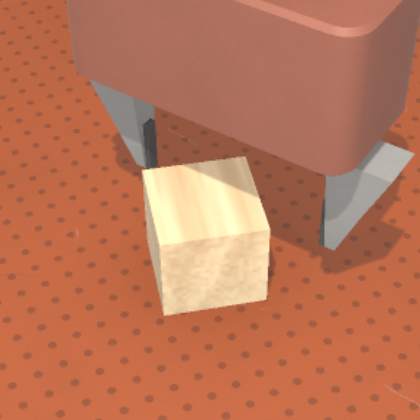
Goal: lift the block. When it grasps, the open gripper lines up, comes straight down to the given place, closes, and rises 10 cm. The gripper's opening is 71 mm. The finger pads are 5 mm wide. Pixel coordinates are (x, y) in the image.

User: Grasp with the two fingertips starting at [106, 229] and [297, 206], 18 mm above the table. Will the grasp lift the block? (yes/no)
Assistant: yes
